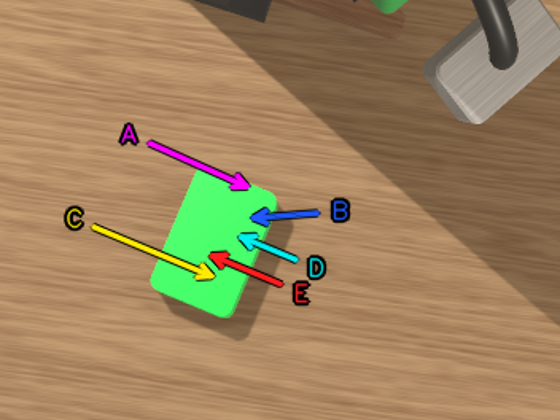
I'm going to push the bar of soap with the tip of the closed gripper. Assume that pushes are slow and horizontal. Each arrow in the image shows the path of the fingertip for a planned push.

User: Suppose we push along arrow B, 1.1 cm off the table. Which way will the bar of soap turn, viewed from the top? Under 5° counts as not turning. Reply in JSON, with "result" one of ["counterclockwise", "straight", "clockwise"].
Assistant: {"result": "counterclockwise"}

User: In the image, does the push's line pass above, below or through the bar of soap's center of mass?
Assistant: Above it

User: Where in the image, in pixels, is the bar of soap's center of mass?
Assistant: (215, 243)

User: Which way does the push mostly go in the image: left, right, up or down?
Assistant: left

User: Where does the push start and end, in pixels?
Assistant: From (317, 213) to (253, 217)
